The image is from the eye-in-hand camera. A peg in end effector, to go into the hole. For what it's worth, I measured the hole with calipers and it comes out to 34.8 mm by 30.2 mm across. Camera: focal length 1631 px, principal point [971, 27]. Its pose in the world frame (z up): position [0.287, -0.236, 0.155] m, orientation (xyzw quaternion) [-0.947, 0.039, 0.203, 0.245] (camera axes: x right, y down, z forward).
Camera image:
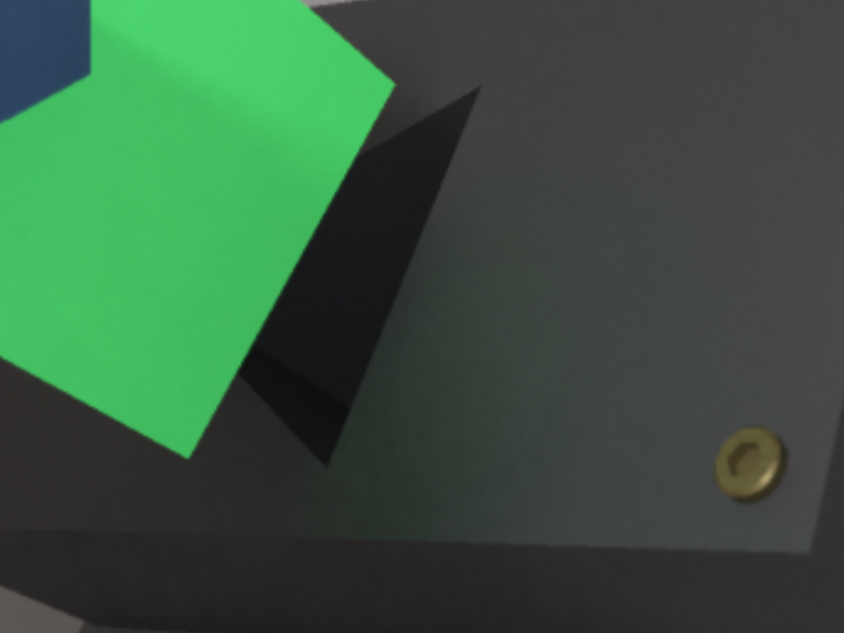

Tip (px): [217, 251]
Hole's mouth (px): [317, 268]
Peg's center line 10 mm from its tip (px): [124, 187]
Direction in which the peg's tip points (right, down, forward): [0.38, 0.58, 0.71]
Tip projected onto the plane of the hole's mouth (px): [277, 291]
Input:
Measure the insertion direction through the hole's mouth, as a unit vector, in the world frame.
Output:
[-0.01, -0.16, -0.99]
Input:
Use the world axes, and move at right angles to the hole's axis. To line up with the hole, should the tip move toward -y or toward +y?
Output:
+y
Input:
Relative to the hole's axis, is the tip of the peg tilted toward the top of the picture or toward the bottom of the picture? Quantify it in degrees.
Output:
0°
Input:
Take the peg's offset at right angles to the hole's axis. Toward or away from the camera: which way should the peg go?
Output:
Toward the camera
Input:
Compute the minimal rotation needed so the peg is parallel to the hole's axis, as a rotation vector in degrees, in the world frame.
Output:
[0, 0, 0]
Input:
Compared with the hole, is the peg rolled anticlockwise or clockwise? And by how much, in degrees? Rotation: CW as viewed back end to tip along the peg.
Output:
7° clockwise
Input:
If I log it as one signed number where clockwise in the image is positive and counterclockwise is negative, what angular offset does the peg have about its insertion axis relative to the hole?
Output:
7°
